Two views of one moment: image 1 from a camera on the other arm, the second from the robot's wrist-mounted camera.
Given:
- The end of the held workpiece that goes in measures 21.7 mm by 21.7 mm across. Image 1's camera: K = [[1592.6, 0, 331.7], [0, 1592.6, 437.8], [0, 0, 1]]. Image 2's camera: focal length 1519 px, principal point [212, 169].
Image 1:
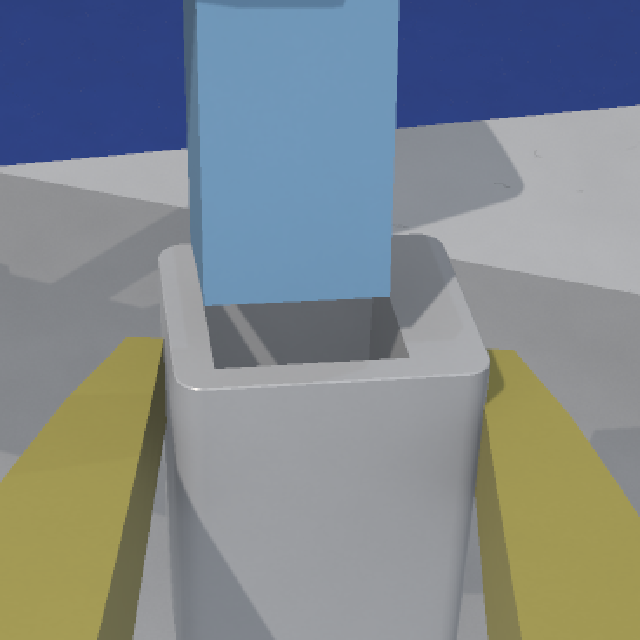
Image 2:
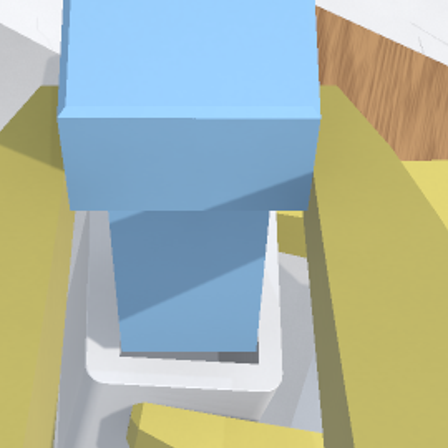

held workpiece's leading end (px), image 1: [285, 266]
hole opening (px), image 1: [299, 309]
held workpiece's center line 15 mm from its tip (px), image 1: [285, 147]
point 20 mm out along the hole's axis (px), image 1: [304, 164]
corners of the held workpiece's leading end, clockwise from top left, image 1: [190, 238], [358, 231], [389, 296], [204, 306]
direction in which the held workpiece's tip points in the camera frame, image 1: [-0.01, 0.88, 0.47]
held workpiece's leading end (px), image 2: [189, 290]
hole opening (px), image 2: [189, 296]
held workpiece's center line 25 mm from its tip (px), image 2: [189, 219]
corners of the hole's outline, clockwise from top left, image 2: [122, 230], [255, 239], [259, 364], [119, 356]
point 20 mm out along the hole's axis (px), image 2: [210, 242]
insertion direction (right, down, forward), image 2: [-0.18, 0.49, 0.85]
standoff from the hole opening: 5.7 mm
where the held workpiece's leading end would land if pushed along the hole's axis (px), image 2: [183, 305]
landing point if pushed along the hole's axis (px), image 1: [284, 306]
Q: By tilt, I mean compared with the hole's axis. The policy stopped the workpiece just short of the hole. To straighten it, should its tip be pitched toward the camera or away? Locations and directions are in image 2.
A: Its tip should be pitched toward the camera.
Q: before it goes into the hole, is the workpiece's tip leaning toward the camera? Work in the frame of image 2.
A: no
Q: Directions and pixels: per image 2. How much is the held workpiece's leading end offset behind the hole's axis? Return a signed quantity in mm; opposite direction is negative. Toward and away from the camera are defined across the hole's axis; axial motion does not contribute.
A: -1.9
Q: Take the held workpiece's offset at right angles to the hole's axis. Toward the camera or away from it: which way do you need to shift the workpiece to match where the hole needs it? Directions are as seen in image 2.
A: Away
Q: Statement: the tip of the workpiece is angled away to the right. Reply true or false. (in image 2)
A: true
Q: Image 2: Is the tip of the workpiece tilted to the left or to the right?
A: The tip is tilted to the right.
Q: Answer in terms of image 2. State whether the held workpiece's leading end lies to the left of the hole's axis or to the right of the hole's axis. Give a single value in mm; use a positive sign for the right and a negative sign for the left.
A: -0.4
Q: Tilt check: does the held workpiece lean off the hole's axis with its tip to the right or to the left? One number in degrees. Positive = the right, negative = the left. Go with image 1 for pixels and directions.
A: 1.5
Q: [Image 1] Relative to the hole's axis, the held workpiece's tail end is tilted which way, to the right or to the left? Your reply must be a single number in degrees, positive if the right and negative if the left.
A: -1.5
